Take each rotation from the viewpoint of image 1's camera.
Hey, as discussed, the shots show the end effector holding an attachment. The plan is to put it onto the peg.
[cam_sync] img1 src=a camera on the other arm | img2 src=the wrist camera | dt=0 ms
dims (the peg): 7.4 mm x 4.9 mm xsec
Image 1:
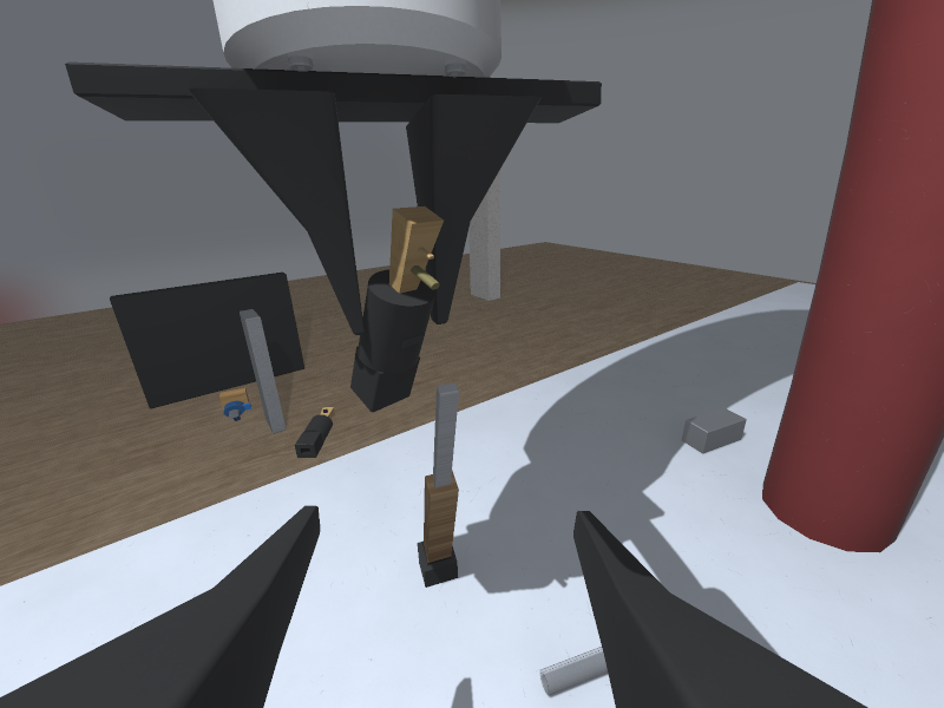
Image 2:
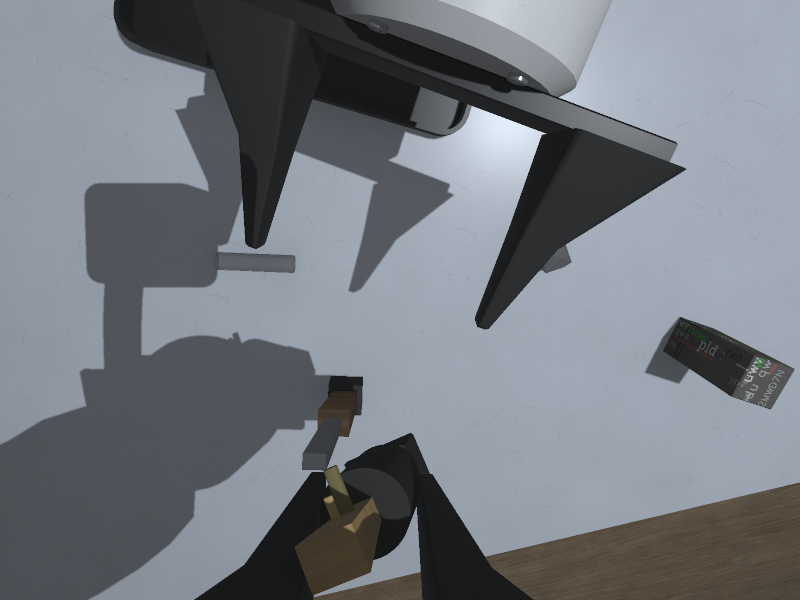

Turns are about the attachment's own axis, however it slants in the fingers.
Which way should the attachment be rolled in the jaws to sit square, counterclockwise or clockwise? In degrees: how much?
Clockwise, 26°

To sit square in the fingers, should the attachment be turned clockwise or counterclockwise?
Clockwise
